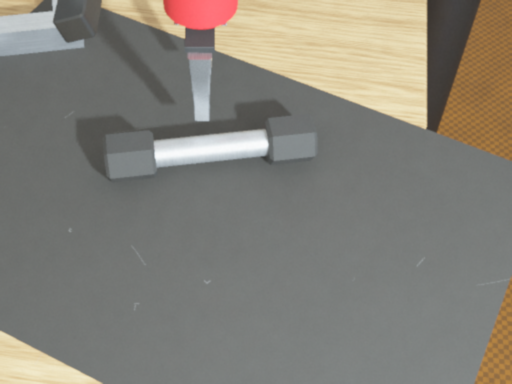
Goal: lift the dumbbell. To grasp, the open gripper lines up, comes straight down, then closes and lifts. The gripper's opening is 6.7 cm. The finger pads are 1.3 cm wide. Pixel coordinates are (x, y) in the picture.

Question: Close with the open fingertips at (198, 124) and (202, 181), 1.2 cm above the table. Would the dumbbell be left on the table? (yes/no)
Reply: no
